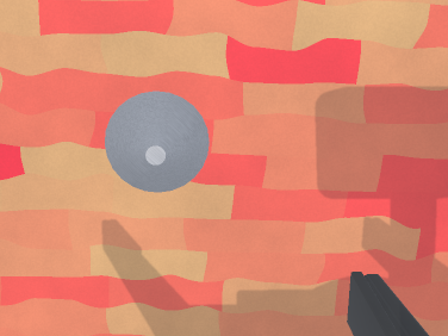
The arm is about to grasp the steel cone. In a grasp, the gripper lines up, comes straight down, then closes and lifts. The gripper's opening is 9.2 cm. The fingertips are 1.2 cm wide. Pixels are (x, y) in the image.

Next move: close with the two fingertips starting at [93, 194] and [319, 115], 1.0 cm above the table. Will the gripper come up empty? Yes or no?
Yes
